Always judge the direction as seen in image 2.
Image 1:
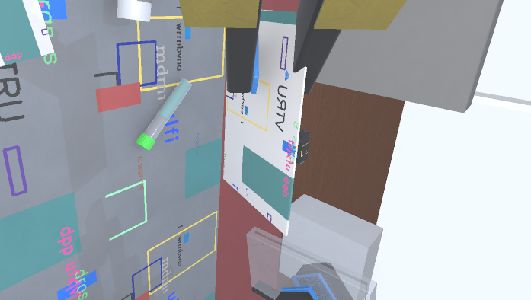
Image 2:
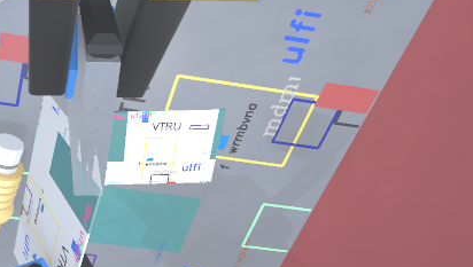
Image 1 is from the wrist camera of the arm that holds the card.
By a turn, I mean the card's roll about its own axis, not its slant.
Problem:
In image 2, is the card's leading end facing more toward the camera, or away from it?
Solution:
toward

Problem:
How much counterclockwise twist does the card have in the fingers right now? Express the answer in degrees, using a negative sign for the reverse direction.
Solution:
-30

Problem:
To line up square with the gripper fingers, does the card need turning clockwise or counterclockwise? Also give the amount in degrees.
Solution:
counterclockwise, 30°
